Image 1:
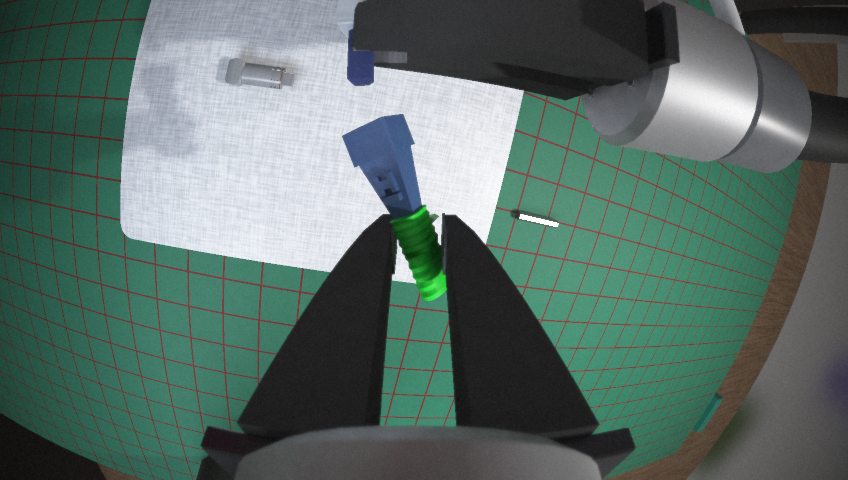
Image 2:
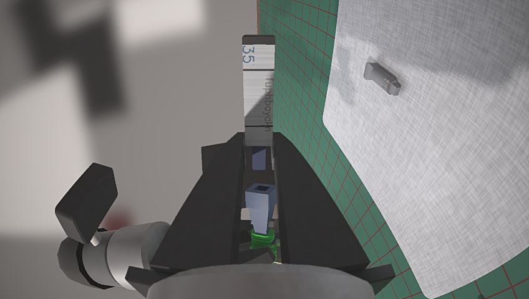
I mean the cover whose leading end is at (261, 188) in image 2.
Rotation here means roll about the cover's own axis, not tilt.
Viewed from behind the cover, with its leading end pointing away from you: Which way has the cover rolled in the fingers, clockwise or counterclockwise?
counterclockwise
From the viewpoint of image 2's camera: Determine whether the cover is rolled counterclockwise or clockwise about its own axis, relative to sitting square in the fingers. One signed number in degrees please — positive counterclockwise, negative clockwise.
-23
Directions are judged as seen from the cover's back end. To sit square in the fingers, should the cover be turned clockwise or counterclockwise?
clockwise
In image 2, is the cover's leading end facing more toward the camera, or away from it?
toward
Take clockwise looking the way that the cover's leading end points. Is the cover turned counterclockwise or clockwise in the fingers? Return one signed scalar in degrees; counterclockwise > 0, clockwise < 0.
23
